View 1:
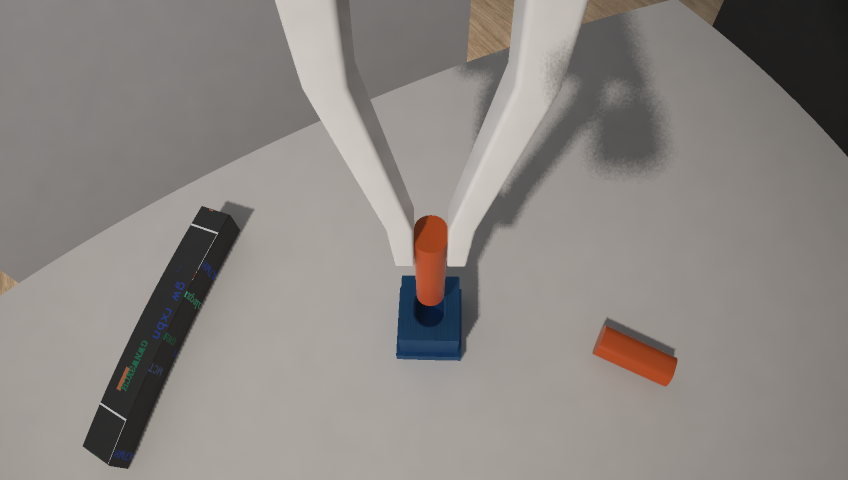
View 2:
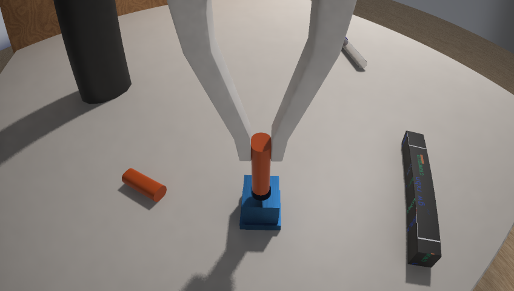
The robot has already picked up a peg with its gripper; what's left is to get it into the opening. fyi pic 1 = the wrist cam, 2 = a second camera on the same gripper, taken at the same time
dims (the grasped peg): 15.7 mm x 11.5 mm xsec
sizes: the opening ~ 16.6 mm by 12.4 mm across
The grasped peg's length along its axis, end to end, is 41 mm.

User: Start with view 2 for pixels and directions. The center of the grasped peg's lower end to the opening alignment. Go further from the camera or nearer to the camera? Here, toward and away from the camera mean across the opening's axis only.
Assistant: Further

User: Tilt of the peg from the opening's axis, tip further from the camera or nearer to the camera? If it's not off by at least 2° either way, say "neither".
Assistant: Further

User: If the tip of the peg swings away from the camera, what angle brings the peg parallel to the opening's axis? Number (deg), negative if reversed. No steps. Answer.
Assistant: -4

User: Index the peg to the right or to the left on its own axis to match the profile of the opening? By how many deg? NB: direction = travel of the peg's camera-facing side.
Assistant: Left, 1°
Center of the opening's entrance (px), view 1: (429, 307)
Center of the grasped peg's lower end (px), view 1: (430, 288)
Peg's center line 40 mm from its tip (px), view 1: (430, 234)
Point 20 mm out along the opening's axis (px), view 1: (429, 289)
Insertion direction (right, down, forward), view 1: [0.01, 0.49, 0.87]
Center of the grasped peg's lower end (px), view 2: (260, 185)
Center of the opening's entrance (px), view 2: (261, 190)
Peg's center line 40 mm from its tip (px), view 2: (261, 142)
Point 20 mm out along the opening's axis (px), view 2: (261, 170)
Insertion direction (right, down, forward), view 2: [0.00, 0.76, 0.64]
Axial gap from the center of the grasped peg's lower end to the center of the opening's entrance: 10.0 mm
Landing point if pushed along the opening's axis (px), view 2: (260, 195)
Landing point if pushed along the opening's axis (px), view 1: (430, 298)
